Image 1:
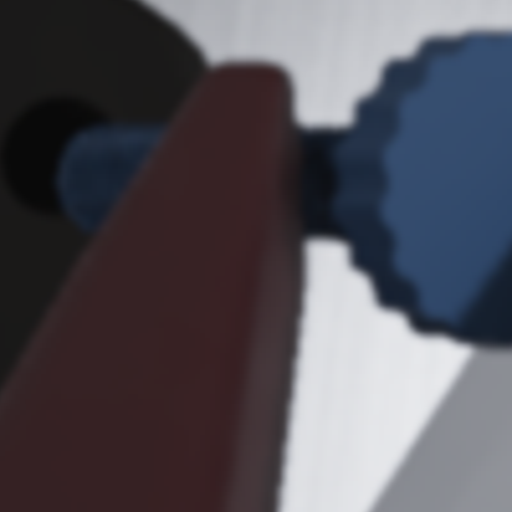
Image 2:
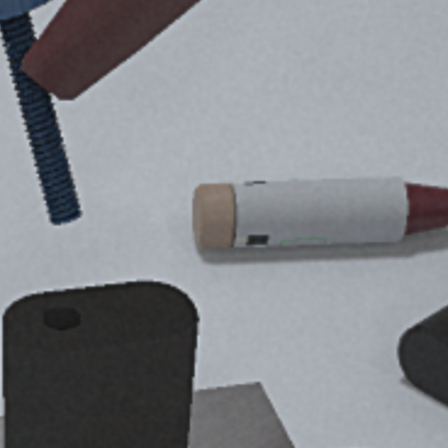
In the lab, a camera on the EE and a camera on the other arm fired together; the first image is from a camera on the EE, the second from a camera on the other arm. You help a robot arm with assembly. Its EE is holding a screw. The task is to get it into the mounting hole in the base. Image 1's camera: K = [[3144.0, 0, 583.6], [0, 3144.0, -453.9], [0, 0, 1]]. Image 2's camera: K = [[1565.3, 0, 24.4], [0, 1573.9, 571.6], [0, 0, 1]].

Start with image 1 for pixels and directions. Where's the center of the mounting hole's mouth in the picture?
(61, 156)
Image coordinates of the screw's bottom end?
(104, 179)
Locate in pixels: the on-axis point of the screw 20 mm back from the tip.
(293, 183)
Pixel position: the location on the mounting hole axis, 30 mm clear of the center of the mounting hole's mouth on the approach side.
(125, 164)
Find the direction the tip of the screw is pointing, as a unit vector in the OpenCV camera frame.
[-0.59, 0.15, 0.79]
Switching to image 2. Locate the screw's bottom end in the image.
(66, 218)
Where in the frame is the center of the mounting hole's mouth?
(61, 318)
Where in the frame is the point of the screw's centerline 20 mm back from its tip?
(35, 103)
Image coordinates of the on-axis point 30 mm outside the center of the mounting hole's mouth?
(64, 166)
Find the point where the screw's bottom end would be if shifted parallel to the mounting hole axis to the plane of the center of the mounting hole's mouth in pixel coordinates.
(64, 315)
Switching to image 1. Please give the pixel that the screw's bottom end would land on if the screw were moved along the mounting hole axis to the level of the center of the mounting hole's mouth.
(64, 172)
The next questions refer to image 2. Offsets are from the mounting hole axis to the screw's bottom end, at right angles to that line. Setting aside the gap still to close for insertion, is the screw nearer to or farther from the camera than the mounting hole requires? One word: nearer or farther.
farther
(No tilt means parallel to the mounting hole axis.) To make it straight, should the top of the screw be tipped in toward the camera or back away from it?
It should be tipped 14 degrees in toward the camera.
